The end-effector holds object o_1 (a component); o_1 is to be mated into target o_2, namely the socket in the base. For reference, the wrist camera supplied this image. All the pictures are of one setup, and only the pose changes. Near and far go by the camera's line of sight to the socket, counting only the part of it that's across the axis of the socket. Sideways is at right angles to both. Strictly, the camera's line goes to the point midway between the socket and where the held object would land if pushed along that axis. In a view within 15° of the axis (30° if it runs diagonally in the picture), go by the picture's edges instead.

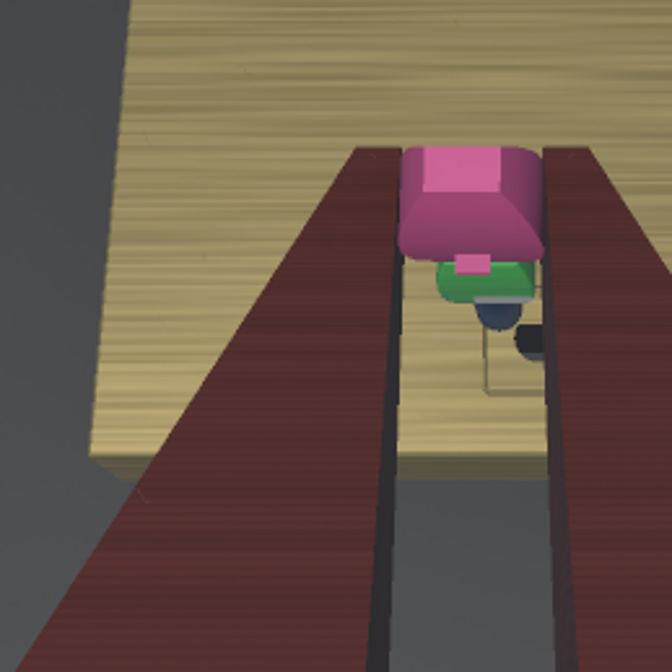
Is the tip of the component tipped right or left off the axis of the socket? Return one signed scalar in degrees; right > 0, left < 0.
4

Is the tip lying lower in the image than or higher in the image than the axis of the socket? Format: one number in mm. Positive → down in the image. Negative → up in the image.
-1

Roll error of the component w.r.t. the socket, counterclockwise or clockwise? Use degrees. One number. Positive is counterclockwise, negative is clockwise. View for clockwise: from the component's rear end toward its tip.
-2

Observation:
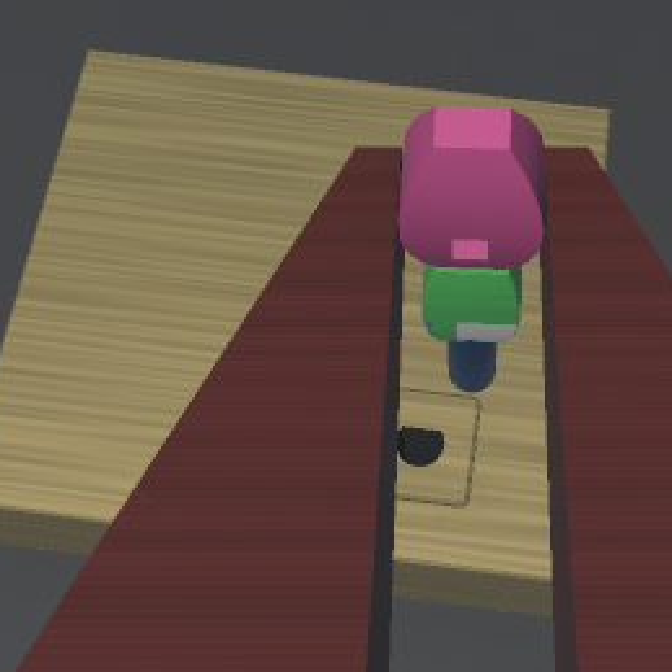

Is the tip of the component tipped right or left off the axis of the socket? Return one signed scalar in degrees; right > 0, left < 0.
0

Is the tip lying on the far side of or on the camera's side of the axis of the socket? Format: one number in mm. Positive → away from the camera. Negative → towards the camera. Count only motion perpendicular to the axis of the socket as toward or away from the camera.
4

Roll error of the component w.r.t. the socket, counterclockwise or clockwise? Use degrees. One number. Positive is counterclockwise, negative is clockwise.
5

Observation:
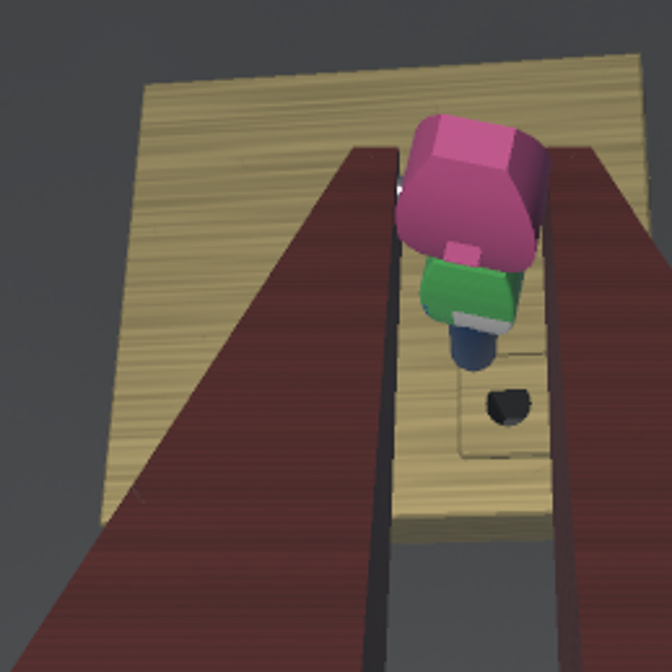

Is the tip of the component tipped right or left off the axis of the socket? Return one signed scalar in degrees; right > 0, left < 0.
-8

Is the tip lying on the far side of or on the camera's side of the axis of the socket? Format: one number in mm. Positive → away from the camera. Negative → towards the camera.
1

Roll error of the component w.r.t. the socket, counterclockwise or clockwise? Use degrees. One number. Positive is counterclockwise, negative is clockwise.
-12

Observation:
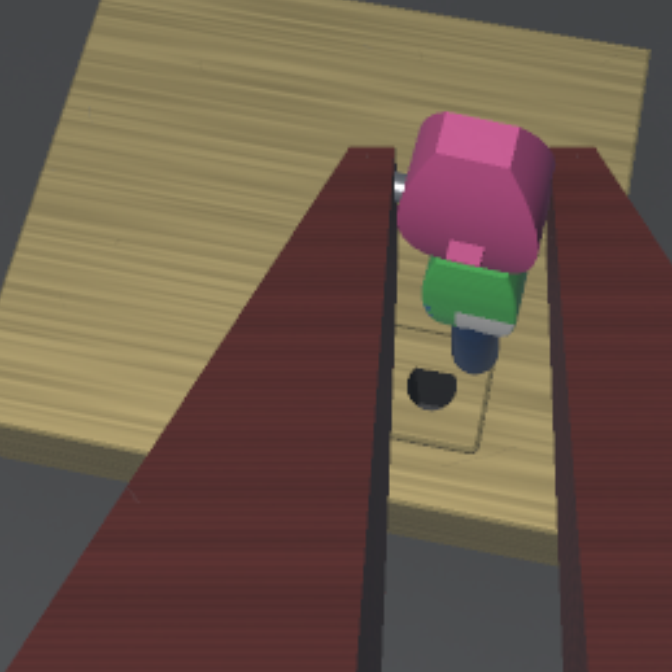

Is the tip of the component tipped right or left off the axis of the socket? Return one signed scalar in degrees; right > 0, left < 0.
0

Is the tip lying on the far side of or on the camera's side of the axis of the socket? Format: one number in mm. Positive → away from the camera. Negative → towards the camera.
2

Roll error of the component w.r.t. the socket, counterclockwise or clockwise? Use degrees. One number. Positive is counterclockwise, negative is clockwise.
-2

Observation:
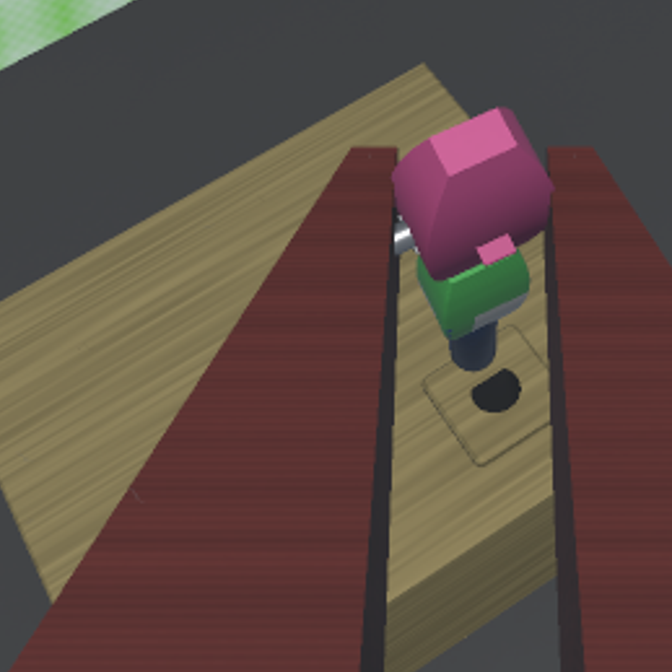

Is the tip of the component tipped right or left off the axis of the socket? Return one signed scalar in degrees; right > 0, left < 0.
-5

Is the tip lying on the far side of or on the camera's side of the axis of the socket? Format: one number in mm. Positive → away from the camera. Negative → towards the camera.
3

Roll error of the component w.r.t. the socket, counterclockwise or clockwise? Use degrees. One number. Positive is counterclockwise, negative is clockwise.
-7

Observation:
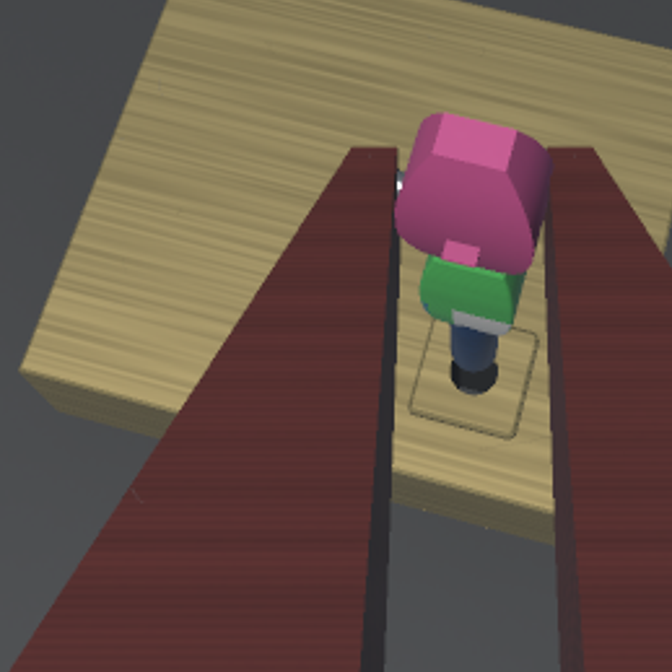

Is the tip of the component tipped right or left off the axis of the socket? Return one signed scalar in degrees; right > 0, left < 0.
0

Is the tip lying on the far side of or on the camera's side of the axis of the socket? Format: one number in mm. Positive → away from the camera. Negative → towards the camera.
0

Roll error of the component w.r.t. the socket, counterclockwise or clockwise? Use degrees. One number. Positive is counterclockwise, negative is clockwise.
0

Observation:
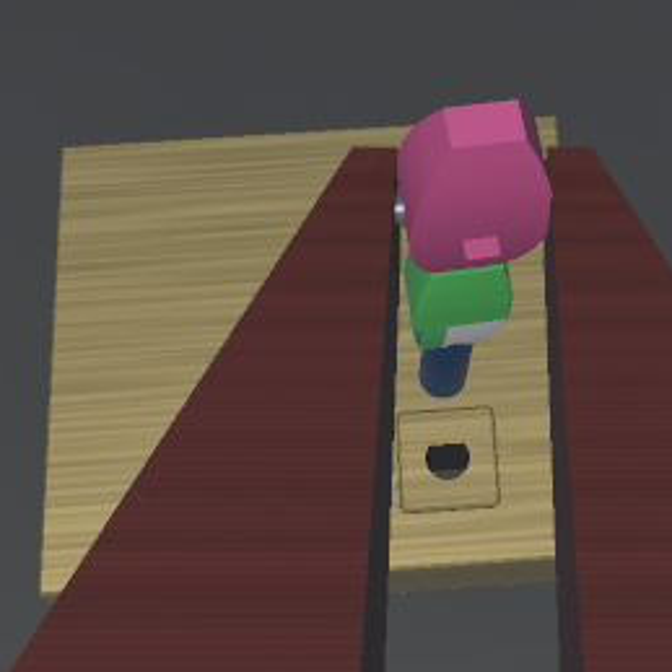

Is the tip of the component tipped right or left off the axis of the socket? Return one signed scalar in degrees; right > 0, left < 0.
-4

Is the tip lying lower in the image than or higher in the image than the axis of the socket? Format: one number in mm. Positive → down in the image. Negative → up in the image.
-1

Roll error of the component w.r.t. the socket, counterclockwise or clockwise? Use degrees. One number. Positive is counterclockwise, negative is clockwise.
6

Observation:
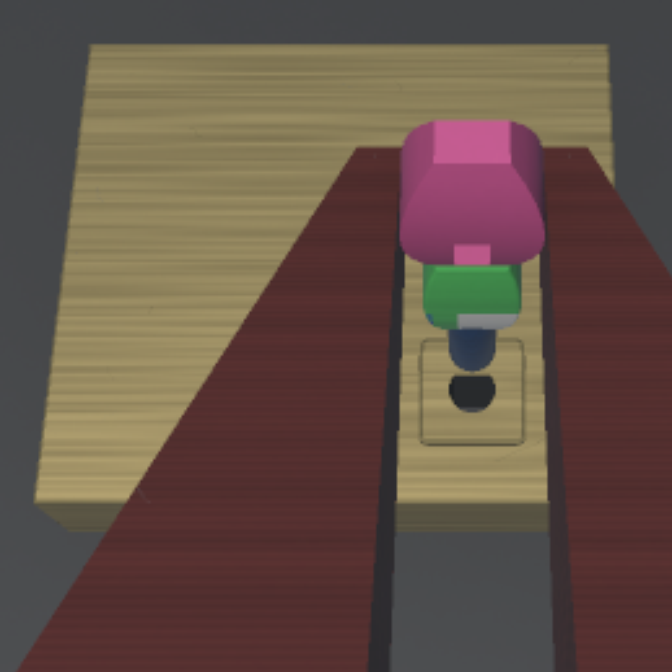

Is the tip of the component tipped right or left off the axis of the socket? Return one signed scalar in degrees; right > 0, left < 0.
0

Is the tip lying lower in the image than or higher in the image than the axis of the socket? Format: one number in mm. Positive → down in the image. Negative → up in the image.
0

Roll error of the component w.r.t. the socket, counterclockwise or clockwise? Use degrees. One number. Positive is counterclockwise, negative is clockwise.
0
